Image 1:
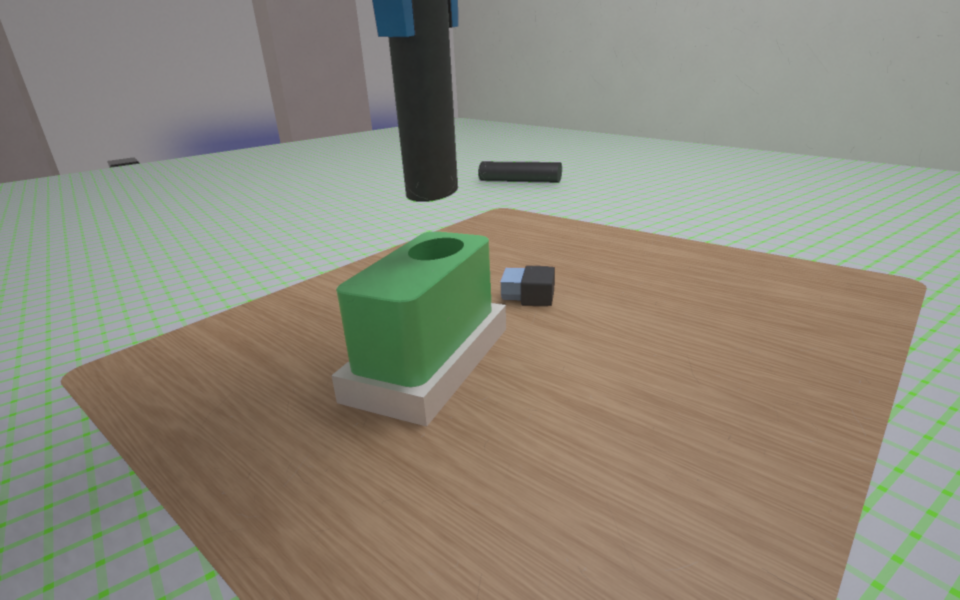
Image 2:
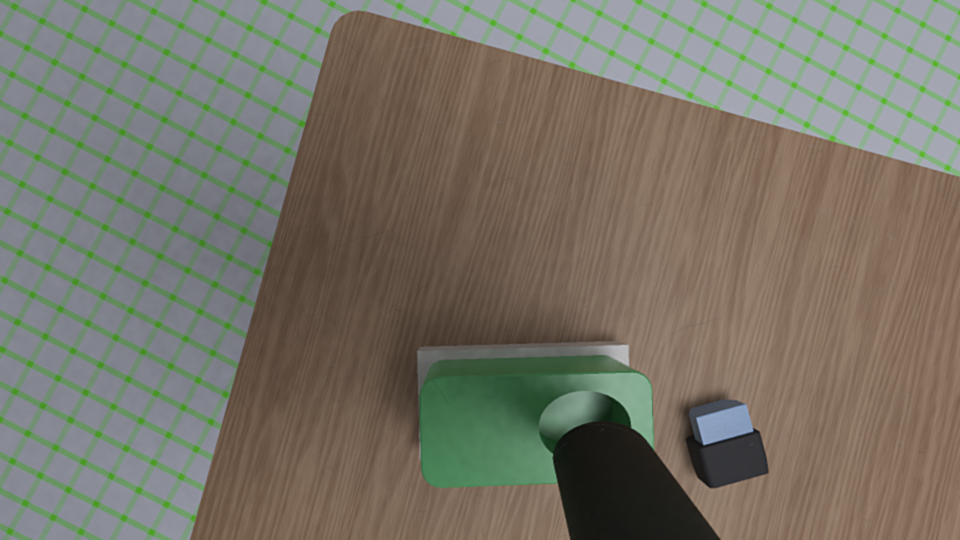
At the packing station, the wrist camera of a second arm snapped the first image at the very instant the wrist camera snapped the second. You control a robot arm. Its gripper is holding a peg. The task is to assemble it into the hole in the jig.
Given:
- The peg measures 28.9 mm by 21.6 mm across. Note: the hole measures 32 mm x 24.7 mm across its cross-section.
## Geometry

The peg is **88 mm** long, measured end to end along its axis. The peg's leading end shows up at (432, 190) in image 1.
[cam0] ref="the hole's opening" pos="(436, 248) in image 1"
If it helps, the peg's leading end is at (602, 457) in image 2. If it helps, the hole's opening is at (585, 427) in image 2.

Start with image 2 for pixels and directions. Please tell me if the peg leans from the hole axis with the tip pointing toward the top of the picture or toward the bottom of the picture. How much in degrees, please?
3° up
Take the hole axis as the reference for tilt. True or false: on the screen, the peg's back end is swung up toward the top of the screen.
False
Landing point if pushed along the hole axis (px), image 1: (437, 249)
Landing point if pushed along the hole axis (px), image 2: (581, 430)
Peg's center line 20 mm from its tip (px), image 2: (616, 488)
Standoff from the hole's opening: 27.6 mm
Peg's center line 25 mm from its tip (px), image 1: (427, 133)
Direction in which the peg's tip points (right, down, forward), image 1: [0.04, 0.86, 0.52]
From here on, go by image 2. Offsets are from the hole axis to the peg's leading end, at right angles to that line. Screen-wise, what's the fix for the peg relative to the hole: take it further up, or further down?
Take it further up on the screen.
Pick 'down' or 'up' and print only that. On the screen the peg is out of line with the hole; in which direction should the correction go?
up
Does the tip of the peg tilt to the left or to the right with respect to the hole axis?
Right
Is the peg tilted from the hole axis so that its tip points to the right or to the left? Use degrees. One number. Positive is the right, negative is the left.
+4
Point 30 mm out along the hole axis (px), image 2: (608, 456)
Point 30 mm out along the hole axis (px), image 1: (430, 184)
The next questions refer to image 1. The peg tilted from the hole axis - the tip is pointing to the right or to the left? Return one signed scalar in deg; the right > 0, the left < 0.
0
